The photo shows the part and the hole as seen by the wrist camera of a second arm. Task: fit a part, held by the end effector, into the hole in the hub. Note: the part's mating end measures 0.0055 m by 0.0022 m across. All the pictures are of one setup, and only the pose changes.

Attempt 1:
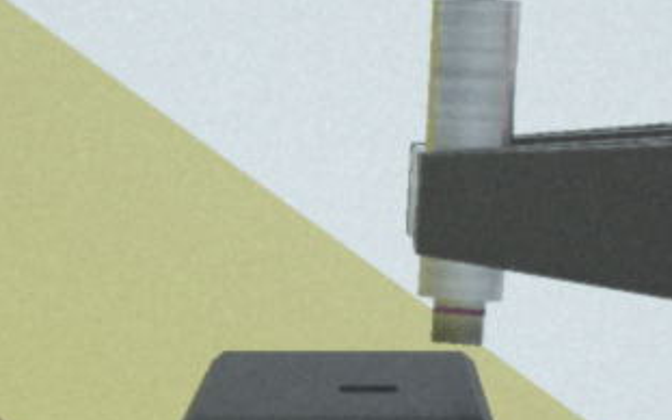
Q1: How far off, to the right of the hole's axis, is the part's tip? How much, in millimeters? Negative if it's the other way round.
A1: +9
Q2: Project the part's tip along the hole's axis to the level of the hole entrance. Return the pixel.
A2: [457, 388]

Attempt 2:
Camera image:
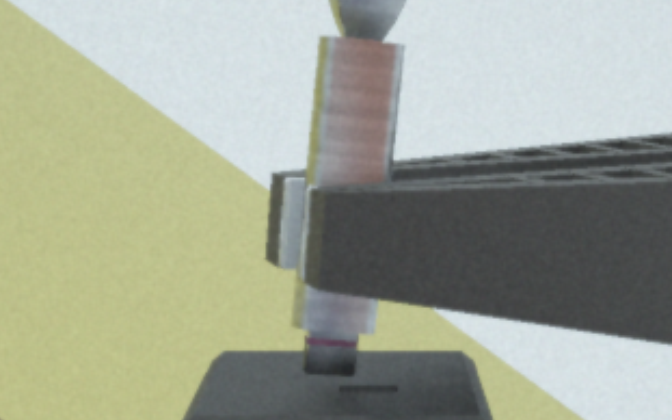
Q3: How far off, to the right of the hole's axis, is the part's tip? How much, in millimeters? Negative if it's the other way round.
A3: -4
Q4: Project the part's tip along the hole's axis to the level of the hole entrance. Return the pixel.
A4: [328, 385]

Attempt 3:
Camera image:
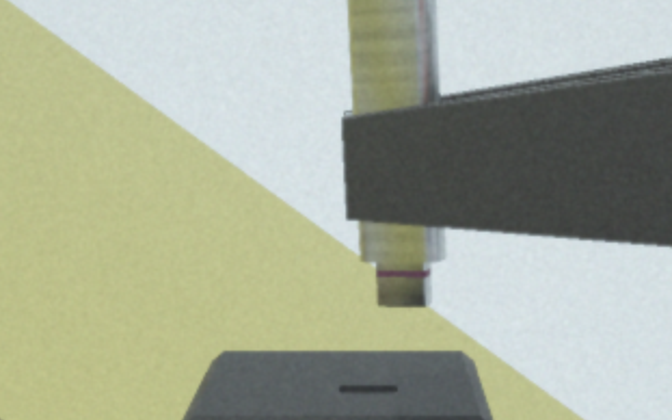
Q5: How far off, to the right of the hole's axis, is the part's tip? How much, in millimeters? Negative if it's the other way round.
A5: +4
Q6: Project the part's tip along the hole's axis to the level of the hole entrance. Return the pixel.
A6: [404, 388]

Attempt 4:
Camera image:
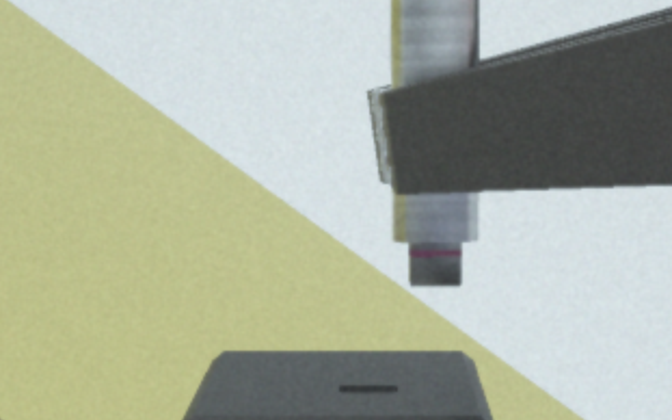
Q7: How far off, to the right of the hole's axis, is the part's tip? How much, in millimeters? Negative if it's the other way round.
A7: +7
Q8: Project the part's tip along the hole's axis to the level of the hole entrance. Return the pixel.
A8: [434, 389]

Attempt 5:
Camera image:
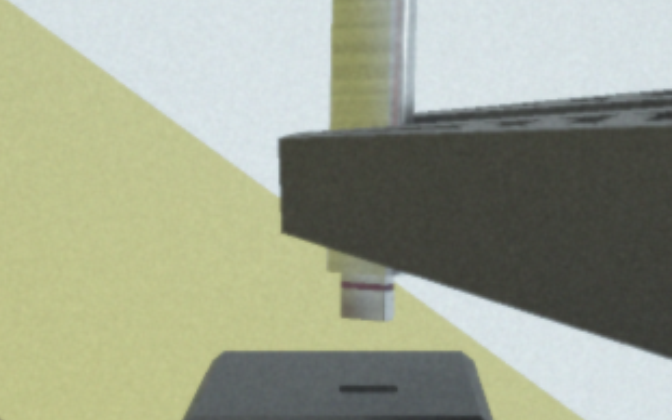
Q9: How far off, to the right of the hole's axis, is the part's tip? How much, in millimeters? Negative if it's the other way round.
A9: 0
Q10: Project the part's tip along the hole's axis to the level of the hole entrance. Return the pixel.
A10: [366, 389]
